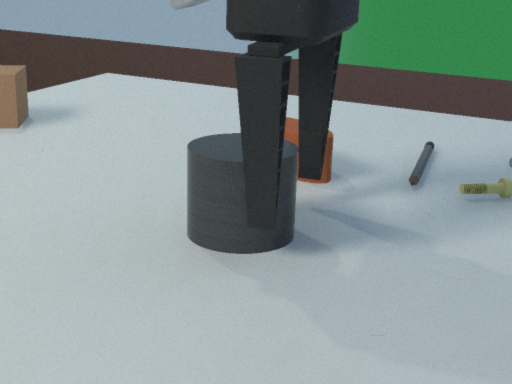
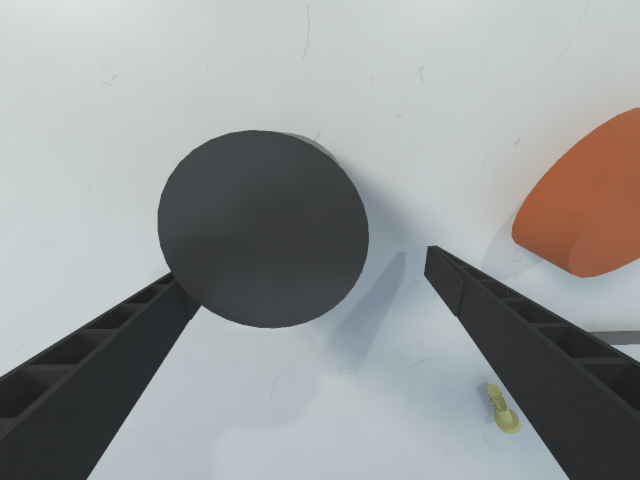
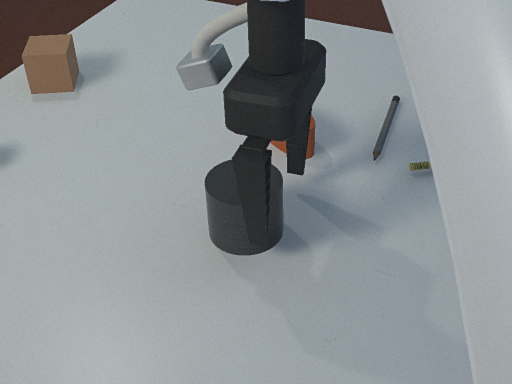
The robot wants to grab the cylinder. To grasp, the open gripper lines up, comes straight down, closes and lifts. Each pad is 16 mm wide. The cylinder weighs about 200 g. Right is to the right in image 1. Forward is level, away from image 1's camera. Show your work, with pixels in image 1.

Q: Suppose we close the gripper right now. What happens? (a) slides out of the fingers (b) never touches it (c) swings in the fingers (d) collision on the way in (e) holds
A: Open fingertips: (263, 226) and (308, 179)
Their height above the table: 20 mm
Way in: clear.
The fingers overlap it by 38 mm from their tips.
They meet a corner or a slope.
That's too steep for friction to hold.
Answer: a
